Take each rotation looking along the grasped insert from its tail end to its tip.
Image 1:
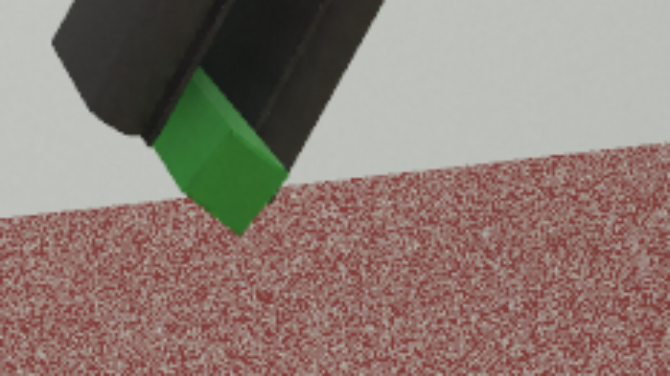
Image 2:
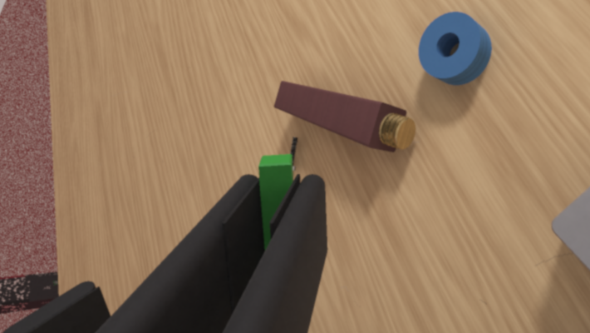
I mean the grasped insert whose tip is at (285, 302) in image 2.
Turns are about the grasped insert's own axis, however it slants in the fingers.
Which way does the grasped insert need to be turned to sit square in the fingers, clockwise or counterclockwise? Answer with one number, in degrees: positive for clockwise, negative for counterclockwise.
11
